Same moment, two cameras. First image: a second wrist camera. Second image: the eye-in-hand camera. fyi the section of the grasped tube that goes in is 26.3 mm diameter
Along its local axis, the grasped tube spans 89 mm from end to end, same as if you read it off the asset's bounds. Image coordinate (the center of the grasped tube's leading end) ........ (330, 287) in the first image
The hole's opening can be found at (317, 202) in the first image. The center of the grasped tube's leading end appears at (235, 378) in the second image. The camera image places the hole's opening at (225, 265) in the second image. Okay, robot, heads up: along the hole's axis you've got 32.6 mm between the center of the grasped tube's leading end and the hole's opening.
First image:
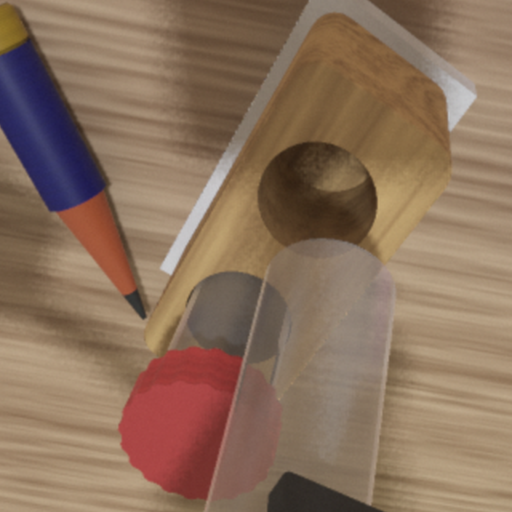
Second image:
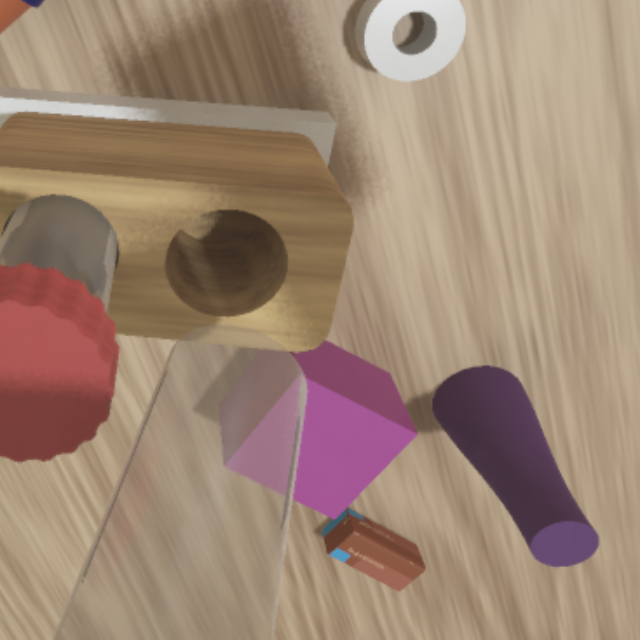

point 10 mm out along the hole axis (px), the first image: (312, 221)
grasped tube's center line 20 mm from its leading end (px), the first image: (316, 363)
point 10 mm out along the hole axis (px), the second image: (229, 287)
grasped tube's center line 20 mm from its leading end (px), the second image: (213, 458)
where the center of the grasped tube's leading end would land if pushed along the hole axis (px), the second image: (224, 290)
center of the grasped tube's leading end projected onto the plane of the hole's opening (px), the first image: (342, 217)
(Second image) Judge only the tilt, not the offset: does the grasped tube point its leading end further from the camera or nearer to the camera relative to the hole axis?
nearer
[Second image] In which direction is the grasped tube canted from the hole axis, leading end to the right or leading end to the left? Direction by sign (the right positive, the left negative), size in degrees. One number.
15
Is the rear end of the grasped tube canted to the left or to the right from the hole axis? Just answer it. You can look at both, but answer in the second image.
left
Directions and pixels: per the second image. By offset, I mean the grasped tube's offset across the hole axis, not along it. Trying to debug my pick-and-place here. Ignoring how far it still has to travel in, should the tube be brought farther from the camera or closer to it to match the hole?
Closer
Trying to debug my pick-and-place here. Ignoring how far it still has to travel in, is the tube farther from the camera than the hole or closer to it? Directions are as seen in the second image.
Farther
